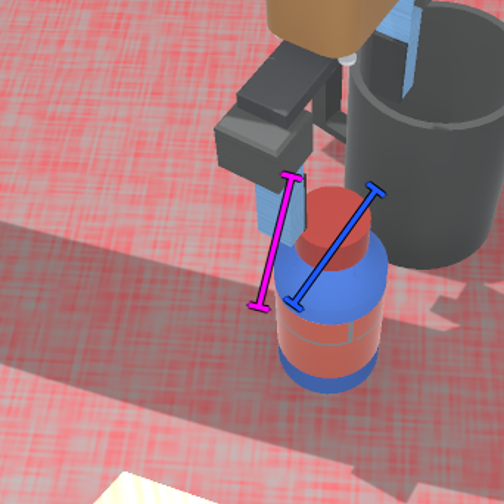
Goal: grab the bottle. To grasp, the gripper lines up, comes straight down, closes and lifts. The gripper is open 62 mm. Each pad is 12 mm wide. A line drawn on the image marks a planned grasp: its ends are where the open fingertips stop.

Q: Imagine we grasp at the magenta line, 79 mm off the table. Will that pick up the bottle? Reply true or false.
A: false
